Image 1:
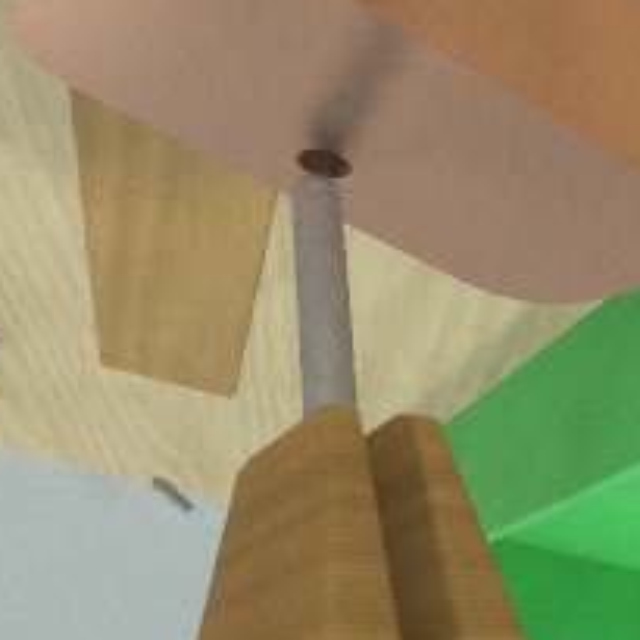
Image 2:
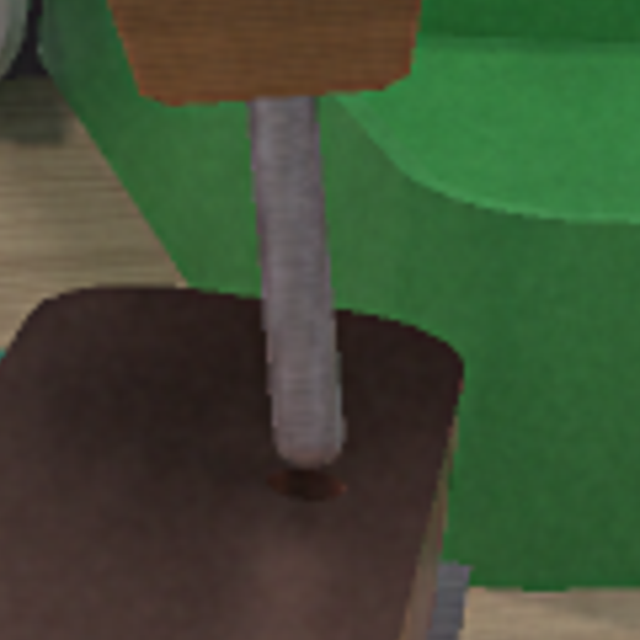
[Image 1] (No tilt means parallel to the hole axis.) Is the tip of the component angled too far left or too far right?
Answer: Too far left
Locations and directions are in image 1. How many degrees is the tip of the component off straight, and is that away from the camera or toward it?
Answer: 5.8°, away from the camera
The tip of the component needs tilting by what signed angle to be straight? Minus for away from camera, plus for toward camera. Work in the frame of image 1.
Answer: +5.8°
